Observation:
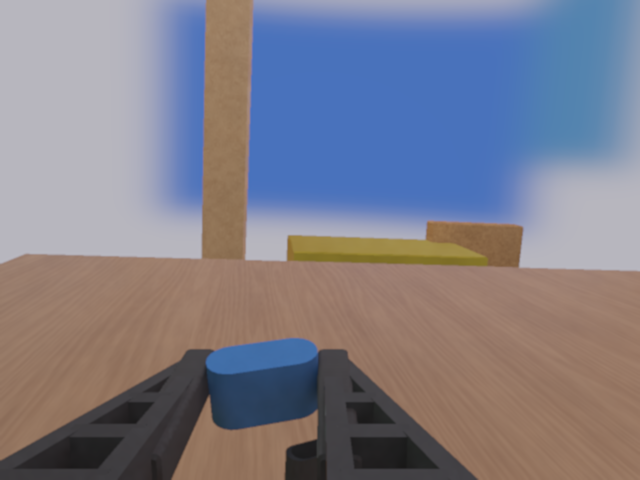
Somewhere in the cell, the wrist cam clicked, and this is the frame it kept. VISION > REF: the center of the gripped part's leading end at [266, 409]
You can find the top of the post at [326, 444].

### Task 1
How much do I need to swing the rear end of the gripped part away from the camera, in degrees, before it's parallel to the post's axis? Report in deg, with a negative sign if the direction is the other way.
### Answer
9
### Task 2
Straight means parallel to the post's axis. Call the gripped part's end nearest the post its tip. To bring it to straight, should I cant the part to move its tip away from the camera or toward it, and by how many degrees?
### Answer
Tip toward the camera, 9°
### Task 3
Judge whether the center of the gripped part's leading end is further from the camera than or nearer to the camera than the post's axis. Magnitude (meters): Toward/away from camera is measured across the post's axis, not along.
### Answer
further, 0.0050 m
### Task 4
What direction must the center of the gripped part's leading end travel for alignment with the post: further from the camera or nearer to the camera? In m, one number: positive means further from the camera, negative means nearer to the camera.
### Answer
-0.0050
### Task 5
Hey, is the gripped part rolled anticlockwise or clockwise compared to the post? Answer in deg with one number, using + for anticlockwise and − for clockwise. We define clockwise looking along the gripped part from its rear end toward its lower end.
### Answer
-16
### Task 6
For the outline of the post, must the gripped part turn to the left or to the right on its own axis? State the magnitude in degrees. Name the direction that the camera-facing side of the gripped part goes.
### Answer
right, 16°
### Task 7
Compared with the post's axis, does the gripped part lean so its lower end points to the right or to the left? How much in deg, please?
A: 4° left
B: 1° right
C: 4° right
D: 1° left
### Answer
C
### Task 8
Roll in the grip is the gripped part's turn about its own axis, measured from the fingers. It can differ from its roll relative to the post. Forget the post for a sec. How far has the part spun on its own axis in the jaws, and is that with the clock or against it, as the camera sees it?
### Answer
14 degrees against the clock
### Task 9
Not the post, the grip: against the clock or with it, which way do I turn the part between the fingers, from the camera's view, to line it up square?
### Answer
with
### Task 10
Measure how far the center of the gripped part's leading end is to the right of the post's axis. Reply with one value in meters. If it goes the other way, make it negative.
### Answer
-0.0118
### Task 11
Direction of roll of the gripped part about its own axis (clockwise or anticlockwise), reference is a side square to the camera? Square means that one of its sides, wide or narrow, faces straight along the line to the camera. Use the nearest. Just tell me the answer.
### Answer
anticlockwise
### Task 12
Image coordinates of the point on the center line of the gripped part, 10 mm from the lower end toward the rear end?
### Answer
[263, 364]
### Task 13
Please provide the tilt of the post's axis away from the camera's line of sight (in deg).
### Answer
59°
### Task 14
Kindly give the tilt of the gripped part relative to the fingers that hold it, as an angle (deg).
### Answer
83°
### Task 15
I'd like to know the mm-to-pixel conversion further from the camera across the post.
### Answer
3.0
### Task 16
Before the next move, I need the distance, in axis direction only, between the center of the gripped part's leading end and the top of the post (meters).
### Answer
0.0040 m
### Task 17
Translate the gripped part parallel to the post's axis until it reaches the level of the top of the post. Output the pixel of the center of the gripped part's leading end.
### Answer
[265, 428]
